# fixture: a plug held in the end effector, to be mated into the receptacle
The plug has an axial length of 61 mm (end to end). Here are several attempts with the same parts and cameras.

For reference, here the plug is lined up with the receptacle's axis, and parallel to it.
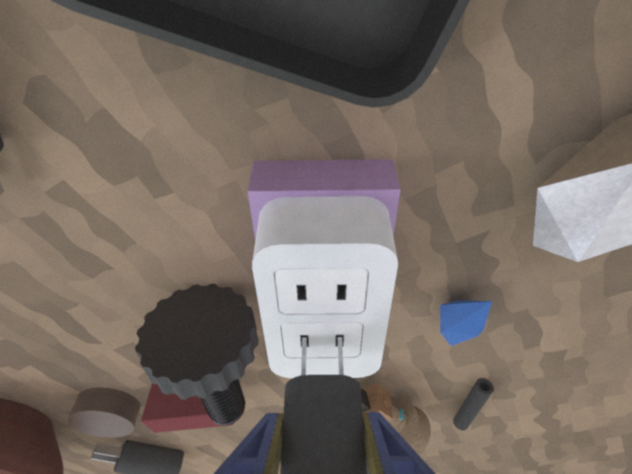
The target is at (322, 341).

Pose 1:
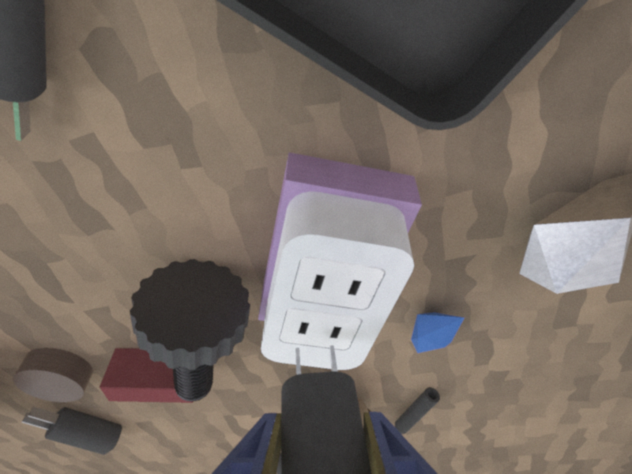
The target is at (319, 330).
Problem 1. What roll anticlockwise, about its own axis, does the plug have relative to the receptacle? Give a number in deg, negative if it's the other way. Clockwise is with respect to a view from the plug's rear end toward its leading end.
13
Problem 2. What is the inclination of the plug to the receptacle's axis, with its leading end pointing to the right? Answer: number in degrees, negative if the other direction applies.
-5
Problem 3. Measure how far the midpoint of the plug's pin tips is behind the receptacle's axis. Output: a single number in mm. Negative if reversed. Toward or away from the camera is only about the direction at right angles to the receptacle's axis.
1.0
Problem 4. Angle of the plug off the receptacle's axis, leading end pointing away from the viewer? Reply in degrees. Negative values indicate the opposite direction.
14
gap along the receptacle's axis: 8.9 mm

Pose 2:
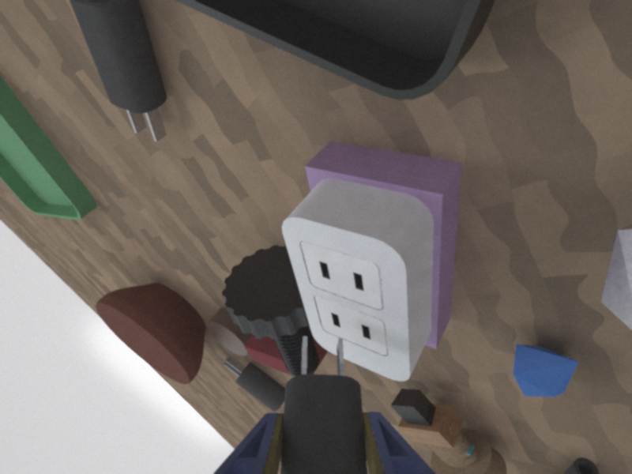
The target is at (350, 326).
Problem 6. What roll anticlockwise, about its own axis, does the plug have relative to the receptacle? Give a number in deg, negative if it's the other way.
-15
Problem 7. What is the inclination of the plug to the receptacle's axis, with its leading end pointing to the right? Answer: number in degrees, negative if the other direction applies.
-29
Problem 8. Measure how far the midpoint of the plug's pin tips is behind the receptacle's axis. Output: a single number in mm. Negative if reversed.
2.5
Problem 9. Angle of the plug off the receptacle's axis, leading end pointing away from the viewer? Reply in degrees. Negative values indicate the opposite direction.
13
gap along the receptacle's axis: 10.3 mm

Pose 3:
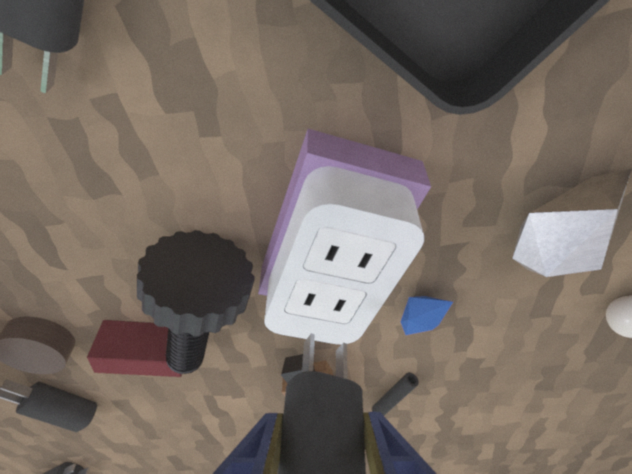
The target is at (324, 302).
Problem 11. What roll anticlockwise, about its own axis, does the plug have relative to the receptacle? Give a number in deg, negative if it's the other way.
-6
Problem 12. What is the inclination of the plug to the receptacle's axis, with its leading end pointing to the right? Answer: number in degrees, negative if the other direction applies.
2
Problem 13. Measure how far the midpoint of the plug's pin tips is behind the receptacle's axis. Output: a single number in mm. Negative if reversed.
-3.1
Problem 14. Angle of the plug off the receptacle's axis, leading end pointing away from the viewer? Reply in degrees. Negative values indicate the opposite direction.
1
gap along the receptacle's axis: 20.4 mm

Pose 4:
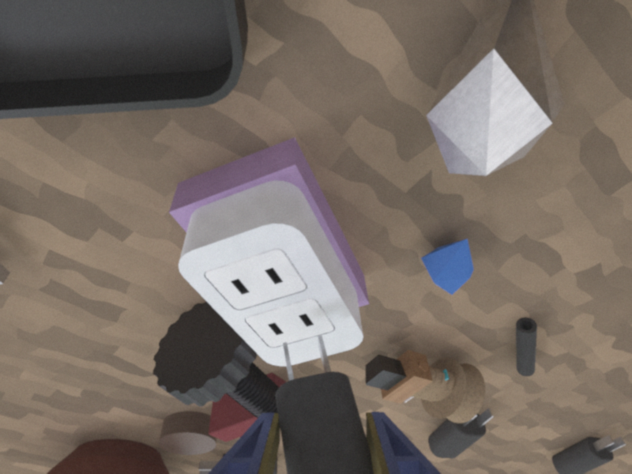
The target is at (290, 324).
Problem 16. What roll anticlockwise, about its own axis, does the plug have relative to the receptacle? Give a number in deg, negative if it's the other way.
-21
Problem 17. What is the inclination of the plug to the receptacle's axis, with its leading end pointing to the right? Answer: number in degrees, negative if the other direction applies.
-9
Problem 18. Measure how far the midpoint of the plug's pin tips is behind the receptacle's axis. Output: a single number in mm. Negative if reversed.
-1.5
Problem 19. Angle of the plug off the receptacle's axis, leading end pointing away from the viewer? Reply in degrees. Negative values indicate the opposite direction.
1
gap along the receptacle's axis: 9.3 mm

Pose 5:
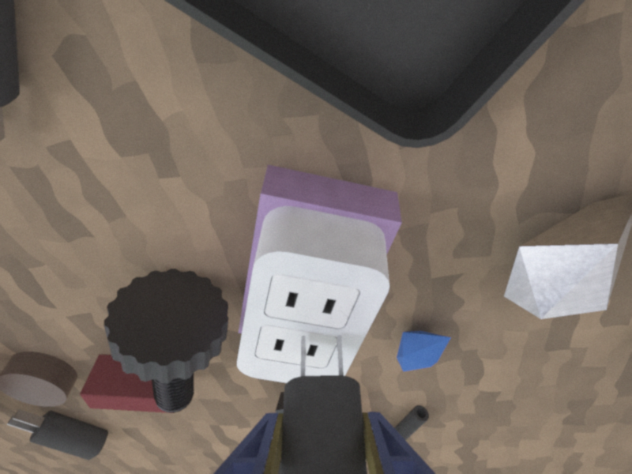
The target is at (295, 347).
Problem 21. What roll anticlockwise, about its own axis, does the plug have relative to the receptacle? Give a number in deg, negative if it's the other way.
13
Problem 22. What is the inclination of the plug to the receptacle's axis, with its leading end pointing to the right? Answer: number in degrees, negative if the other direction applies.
-4
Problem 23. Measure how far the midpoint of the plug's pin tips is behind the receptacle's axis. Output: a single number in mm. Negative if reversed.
-8.8
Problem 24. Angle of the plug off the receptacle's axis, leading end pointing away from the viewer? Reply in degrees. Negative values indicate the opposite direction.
-4
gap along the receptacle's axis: 1.5 mm

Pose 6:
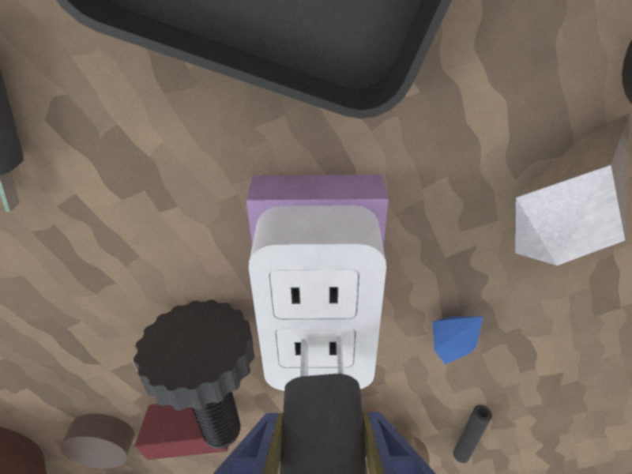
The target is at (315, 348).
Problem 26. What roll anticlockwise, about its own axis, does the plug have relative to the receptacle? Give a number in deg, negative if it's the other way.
8
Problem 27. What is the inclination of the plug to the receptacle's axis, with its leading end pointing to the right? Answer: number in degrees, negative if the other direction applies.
0
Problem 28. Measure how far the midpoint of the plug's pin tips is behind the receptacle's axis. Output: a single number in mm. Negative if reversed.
-5.6
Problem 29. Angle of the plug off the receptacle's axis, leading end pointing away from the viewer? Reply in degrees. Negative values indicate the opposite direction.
-7
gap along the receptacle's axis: 1.1 mm
